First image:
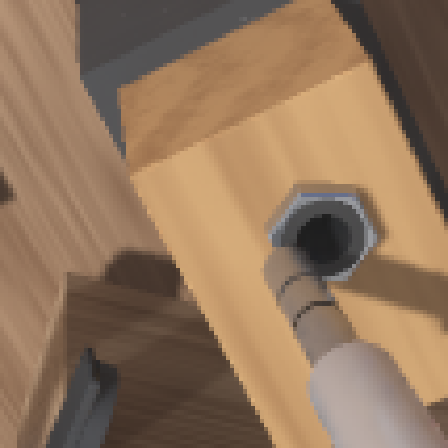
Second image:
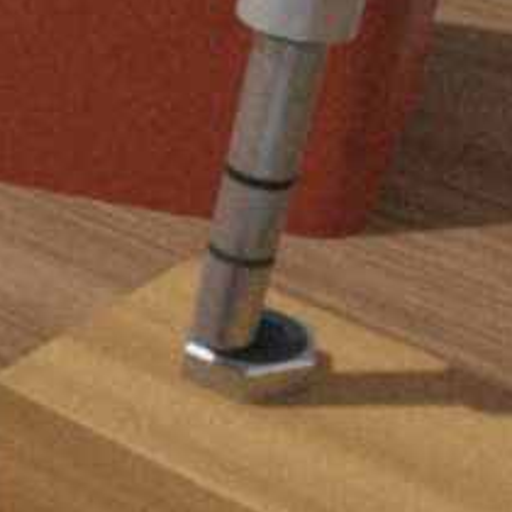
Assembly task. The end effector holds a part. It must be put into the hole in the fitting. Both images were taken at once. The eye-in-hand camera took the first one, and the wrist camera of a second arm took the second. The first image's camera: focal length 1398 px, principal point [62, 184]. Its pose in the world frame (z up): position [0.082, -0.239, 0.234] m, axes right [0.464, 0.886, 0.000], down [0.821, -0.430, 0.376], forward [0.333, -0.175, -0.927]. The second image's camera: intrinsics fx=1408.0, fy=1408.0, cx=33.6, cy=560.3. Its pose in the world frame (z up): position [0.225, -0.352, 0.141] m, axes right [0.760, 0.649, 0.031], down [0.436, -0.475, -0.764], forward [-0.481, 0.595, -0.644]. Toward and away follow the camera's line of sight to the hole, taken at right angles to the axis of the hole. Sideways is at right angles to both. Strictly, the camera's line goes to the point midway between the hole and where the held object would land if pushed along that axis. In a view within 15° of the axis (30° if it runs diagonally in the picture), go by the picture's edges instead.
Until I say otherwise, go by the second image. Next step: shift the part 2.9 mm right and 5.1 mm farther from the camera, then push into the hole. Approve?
No. Tilt the part's tail end 5.0 degrees left and 3.1 degrees closer to the camera, pivoting on its leading end. Then make that move, and guide it straight in.
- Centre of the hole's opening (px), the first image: [324, 238]
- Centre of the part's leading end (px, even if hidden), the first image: [284, 265]
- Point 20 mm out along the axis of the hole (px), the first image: [353, 309]
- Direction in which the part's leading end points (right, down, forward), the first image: [-0.10, -0.37, 0.92]
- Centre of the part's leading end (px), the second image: [221, 338]
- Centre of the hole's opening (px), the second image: [252, 334]
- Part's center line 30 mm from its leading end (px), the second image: [296, 22]
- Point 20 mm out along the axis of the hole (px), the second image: [281, 142]
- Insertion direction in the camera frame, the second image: [-0.03, 0.76, 0.64]
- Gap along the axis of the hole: 2.1 mm
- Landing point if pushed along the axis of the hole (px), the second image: [218, 357]
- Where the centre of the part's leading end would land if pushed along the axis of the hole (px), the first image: [282, 258]
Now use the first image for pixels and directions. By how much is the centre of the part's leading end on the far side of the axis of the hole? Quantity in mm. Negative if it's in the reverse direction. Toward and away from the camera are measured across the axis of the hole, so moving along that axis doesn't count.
0.6
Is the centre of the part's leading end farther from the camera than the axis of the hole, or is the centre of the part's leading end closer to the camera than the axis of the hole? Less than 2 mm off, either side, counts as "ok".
ok
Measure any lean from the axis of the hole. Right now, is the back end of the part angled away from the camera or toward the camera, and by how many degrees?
Away from the camera, 2.3 degrees
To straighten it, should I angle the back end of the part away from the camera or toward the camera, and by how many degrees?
Toward the camera, 2.3 degrees
